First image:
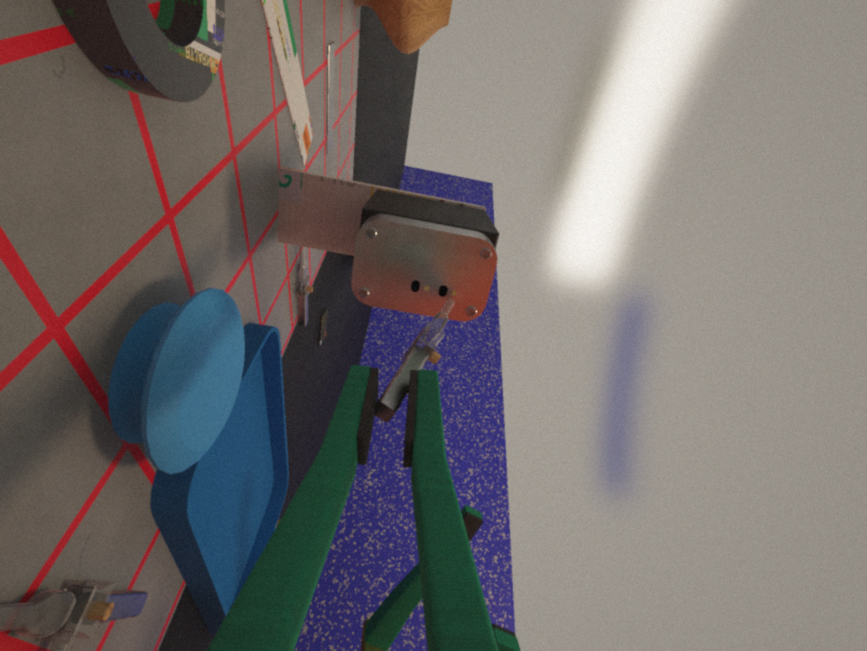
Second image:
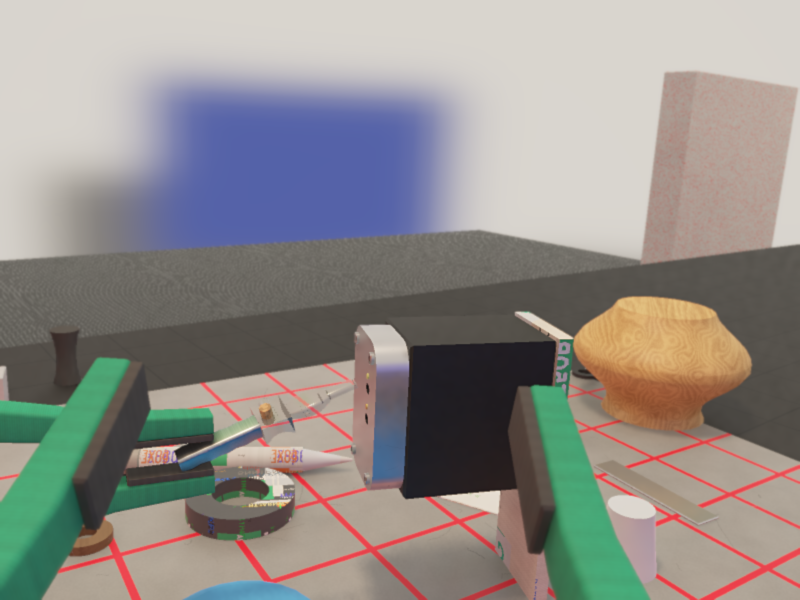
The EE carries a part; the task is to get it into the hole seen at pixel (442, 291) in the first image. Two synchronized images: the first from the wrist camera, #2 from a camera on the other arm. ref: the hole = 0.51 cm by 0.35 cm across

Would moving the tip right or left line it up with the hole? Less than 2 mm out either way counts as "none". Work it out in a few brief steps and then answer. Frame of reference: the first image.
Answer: Tip at (450, 303), hole at (442, 291)
Gap along the axis ≈ 5.3 mm
Pushed straight in, it lands at (449, 298)
Its miss has a component of 6.0 px right
Scale that way ≈ 2.43 px/mm
Offset = 6.0 / 2.43 = 2.5 mm
Answer: left
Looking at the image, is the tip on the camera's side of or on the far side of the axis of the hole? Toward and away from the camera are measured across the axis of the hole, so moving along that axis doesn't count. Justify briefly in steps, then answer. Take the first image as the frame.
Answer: The first image: tip at (450, 303), hole at (442, 291)
The second image: tip at (354, 382), hole at (367, 388)
Let g be the gap along the axis, d the offset away from the first image's camera, and s the offset to the right in the first image
s ≈ 2.5 mm
In the first image it looks 5.0 mm out along the axis: 0.36 g + 0.93 d - 0.02 s = 5.0
In the second image it looks 4.5 mm out along the axis: 0.98 g - 0.21 d - 0.02 s = 4.5
Solving: g = 5.4 mm, d = 3.4 mm
Answer: far side
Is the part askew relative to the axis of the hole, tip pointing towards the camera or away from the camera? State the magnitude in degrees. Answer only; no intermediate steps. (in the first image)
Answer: 6° towards
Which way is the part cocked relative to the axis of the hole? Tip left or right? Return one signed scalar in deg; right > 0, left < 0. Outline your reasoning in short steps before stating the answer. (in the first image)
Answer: Tip at (450, 303)
50 mm back along its center line: (401, 382)
If it were straight, that would be at (457, 370)
The difference has a component of 57.8 px left
At about 3.34 px/mm, that's 57.8 / 3.34 = 17.3 mm
Its tail end leans asin(17.3 / 50) = 20° that way, so its tip points right
Answer: 20
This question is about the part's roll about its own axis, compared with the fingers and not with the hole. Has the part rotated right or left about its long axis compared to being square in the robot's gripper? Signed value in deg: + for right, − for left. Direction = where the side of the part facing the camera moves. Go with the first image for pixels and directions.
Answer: 25
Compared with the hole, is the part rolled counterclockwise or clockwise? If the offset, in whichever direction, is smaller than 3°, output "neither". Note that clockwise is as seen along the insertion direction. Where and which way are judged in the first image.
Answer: clockwise
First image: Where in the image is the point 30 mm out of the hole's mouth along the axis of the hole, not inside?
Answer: (445, 322)
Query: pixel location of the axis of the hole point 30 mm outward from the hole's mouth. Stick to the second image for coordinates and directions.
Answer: (282, 392)
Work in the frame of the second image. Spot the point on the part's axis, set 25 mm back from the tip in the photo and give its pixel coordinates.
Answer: (288, 412)
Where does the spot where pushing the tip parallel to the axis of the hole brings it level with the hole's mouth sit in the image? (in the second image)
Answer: (369, 382)
